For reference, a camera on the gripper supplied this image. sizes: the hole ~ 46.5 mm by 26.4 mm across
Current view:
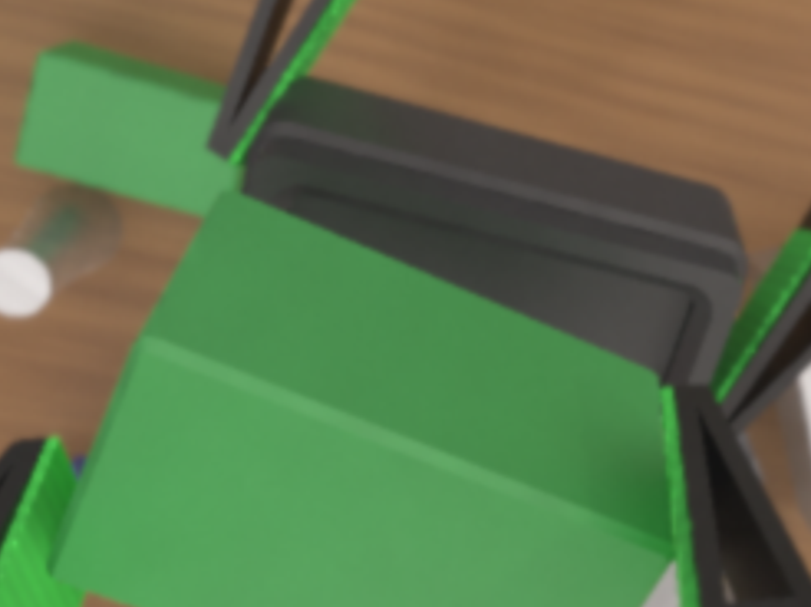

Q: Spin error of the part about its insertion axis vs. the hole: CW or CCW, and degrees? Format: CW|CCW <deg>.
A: CW 10

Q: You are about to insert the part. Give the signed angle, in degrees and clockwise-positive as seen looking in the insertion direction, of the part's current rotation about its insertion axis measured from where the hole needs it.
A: +10°

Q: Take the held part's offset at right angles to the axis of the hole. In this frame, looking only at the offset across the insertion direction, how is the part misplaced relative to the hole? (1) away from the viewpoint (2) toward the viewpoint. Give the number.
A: 2

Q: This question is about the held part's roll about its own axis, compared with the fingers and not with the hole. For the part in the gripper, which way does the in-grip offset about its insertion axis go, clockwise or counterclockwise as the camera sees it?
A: clockwise

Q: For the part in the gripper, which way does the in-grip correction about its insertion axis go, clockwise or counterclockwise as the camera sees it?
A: counterclockwise

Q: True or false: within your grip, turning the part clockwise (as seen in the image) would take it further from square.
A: True

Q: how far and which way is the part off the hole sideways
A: 6.9 mm left
